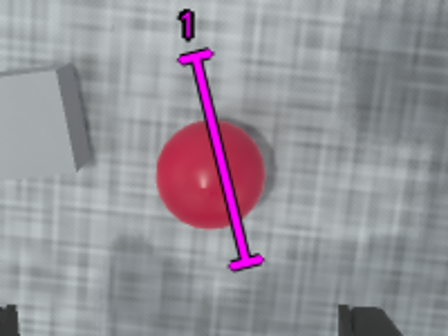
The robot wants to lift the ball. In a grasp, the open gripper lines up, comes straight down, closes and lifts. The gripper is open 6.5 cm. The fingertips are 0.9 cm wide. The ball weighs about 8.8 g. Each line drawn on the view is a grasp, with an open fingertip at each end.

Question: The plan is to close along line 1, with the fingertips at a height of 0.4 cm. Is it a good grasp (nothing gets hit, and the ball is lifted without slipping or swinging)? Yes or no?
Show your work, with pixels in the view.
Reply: Open fingertips: (195, 56) and (246, 262)
Way in: clear.
The fingers overlap it by 2.7 cm from their tips.
Width at the pads: 2.9 cm
Once gripped, the pads press on it head-on.
Weight: about 8.8 g
Center of mass: (210, 174), 0.2 cm horizontally from the middle of where it's gripped
The pads can hold that.
Answer: Yes
